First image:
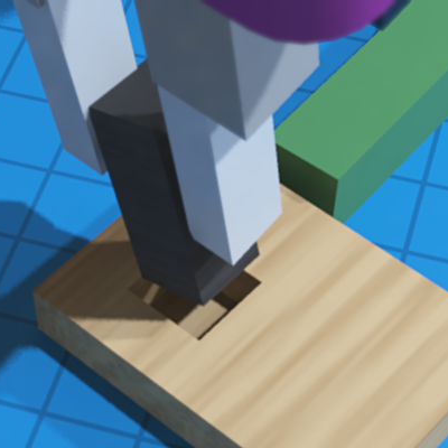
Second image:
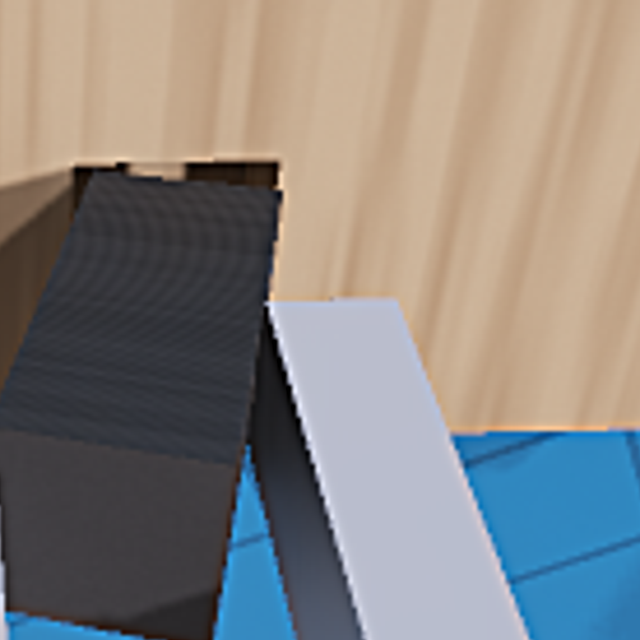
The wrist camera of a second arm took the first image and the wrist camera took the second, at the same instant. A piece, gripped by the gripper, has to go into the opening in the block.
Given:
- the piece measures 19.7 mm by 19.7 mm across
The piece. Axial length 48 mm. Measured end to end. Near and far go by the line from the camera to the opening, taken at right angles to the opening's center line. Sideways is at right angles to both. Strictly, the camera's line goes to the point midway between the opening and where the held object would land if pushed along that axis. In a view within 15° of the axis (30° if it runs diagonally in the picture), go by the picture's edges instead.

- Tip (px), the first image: (200, 266)
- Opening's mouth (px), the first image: (194, 285)
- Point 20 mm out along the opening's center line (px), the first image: (195, 230)
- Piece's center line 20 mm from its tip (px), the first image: (181, 198)
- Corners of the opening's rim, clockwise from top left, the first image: (127, 289), (190, 233), (262, 282), (199, 341)
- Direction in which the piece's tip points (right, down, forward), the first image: [0.22, 0.68, 0.70]
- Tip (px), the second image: (179, 261)
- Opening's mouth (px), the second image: (168, 251)
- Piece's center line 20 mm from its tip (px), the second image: (152, 359)
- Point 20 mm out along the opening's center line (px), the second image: (201, 349)
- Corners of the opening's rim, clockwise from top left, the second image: (73, 164), (280, 159), (257, 333), (64, 337)
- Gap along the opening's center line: 5 mm
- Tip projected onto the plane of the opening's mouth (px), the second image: (171, 237)
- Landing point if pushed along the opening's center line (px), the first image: (200, 281)

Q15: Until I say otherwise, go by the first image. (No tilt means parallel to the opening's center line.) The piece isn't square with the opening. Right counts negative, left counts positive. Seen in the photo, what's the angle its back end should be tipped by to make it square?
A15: -12.7°

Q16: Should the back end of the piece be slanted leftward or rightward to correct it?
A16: It should be slanted rightward.

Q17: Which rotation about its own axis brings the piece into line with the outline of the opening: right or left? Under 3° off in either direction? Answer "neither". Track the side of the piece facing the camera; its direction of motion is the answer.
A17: neither

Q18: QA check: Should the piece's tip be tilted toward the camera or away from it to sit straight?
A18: The tip should be tilted 11.5° away from the camera.

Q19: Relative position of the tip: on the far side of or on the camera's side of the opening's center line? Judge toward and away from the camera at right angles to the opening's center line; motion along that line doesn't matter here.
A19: Far side

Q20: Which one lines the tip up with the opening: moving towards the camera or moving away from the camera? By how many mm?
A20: 1 mm towards

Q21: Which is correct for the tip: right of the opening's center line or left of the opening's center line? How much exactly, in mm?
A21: 1 mm right

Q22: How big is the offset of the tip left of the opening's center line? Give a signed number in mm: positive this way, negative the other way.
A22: -1

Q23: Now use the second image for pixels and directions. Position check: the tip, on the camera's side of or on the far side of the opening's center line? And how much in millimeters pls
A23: 2 mm to the camera's side

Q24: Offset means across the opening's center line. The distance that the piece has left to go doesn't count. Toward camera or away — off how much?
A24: 2 mm toward the camera.
